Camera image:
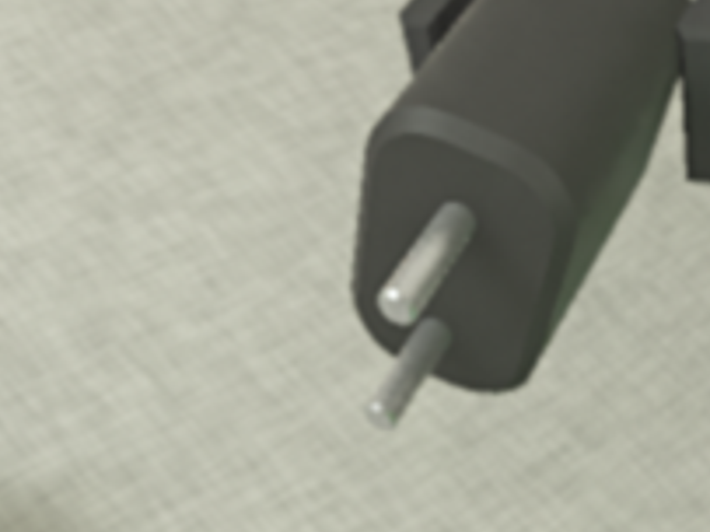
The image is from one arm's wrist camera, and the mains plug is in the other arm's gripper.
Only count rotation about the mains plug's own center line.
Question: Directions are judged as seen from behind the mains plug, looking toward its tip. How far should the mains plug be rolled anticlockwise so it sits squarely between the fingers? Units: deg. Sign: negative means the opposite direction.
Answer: -21.8

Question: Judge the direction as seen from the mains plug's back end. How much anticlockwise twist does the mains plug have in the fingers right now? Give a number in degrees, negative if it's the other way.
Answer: 21.8

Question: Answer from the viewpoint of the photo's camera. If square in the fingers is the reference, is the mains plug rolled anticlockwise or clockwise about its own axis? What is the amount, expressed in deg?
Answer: clockwise, 21.8 deg
